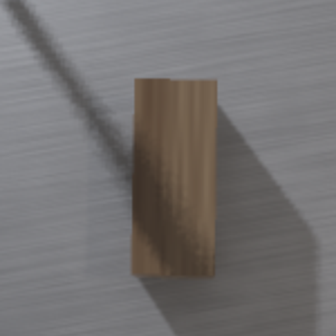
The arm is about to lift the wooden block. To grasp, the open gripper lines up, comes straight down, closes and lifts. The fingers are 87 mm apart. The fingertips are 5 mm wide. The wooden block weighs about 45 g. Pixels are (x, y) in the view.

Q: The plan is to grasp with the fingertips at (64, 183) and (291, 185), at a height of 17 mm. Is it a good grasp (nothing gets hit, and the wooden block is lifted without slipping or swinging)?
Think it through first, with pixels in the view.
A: Way in: clear.
The fingers overlap it by 17 mm from their tips.
Width at the pads: 29 mm
Once gripped, the pads press on it head-on.
Weight: about 45 g
Center of mass: (175, 182), 1 mm horizontally from the middle of where it's gripped
The pads can hold that.
Answer: Yes
